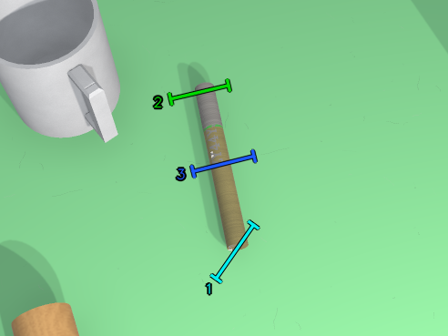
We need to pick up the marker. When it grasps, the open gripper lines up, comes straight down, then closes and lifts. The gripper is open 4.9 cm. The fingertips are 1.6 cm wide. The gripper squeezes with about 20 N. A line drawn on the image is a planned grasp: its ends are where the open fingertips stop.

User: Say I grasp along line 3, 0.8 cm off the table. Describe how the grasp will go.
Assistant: It's held firmly, and lifts cleanly.
